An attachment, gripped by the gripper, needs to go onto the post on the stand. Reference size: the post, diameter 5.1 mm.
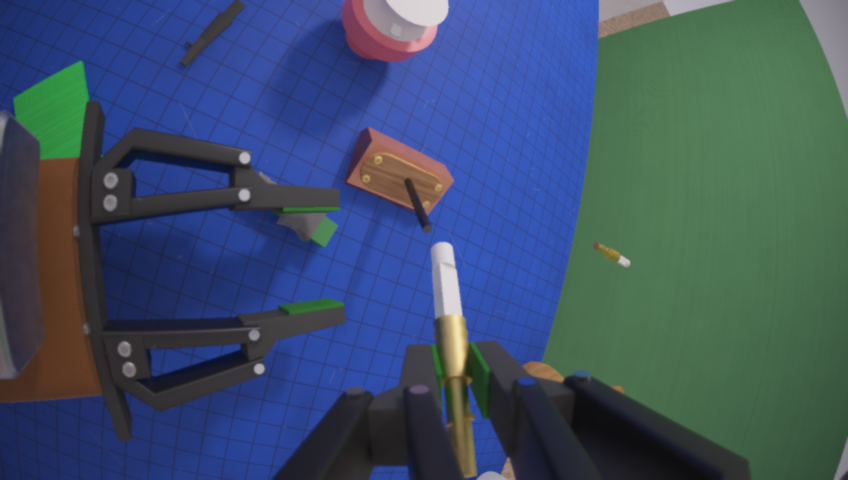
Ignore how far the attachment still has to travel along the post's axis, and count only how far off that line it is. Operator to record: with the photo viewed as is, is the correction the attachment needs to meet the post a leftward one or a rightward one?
Leftward

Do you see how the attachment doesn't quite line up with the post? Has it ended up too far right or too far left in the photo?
It's ended up too far right.

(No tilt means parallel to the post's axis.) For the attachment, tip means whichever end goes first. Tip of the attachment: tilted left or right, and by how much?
Right by 12°

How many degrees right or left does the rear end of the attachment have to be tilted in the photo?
12° right.

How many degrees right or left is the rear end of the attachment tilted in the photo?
12° left.

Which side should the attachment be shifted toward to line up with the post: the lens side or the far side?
the far side

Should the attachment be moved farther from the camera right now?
Yes

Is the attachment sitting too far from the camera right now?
No
